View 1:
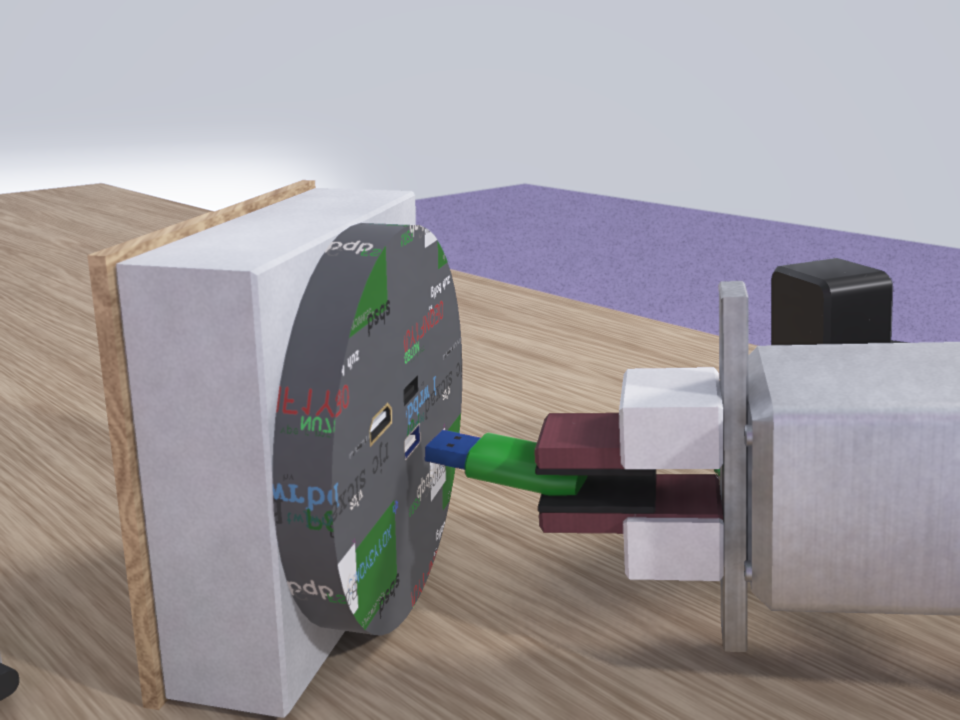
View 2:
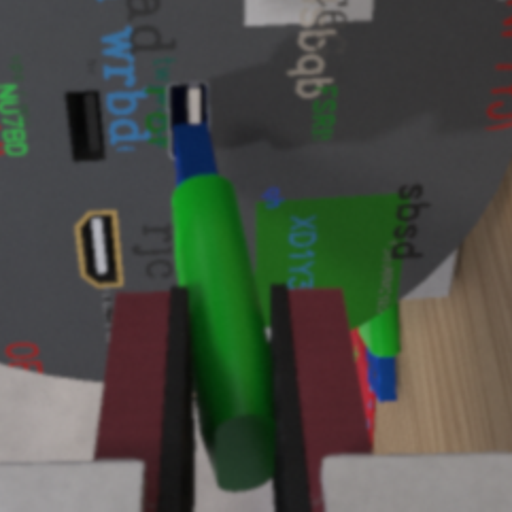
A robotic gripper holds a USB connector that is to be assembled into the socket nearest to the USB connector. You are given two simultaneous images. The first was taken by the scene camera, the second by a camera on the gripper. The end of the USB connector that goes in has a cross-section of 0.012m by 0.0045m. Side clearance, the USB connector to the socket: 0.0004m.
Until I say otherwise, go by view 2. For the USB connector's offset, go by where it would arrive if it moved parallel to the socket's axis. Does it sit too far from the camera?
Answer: Yes.
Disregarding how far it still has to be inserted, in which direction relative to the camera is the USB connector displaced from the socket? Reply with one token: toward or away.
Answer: away
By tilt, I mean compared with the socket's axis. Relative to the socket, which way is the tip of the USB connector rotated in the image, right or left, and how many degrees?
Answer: Left, 4 degrees
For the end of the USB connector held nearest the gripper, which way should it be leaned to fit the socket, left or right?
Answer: left
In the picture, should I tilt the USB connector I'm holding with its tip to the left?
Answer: No
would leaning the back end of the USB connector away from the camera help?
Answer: no
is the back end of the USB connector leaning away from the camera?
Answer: yes
